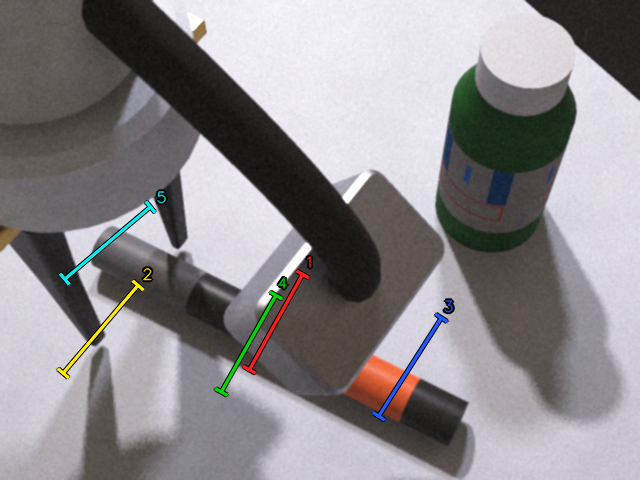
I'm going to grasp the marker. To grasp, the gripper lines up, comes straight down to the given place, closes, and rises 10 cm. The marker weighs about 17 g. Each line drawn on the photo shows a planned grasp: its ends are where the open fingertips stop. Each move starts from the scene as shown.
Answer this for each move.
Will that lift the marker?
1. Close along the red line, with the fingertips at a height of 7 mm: Yes.
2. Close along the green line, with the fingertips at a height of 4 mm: Yes.
